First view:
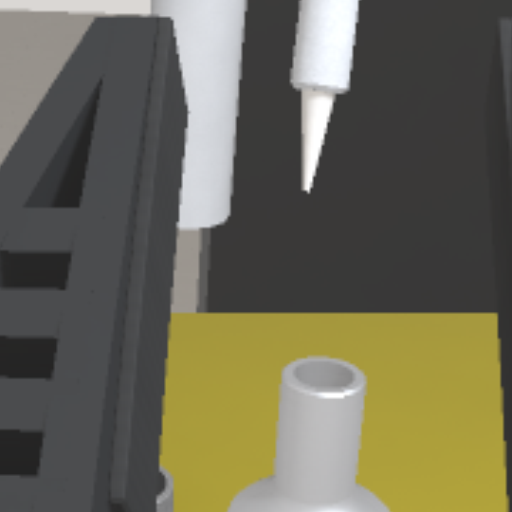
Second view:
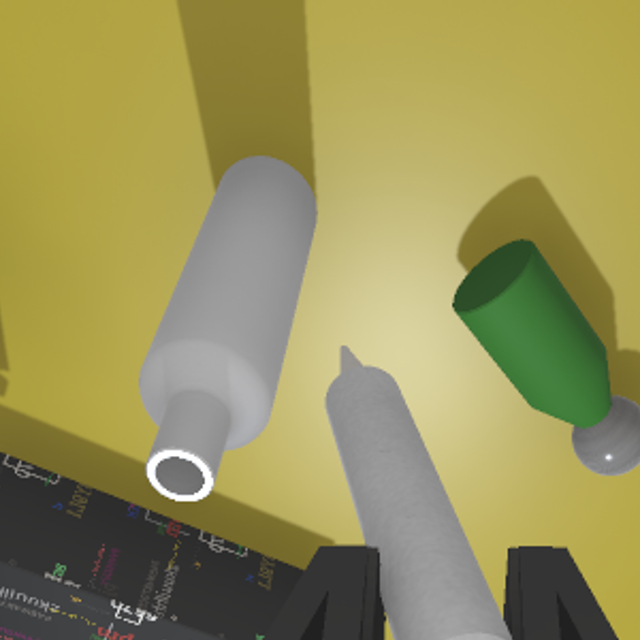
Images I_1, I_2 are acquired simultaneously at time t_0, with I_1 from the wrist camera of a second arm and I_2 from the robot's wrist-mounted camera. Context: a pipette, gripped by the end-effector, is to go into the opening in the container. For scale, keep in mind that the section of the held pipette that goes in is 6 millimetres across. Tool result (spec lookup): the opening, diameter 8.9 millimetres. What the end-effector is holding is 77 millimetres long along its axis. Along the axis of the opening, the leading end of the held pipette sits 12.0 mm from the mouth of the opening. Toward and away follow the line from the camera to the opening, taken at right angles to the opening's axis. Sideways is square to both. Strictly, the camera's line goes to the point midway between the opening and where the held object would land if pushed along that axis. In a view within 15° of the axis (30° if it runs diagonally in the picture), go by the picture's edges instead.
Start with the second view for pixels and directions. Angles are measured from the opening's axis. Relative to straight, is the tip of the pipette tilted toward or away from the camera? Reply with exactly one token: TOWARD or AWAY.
AWAY
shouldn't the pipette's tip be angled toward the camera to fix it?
yes
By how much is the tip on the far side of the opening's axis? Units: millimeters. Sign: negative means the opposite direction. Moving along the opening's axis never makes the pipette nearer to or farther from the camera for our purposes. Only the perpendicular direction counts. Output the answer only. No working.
-42.9
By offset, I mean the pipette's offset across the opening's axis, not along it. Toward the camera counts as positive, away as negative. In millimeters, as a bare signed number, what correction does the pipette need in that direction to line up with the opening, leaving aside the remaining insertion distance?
-42.9
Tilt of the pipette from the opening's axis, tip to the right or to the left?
Left
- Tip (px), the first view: x=306, y=191
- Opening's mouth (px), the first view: x=324, y=374
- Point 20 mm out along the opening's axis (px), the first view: x=336, y=247
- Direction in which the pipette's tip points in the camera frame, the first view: [-0.12, 0.99, 0.00]
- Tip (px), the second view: x=343, y=349
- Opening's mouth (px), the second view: x=179, y=476
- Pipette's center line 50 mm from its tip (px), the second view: x=409, y=525
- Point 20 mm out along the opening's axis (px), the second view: x=155, y=550
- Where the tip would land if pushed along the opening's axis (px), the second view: x=350, y=308
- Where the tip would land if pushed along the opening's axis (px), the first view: x=301, y=254
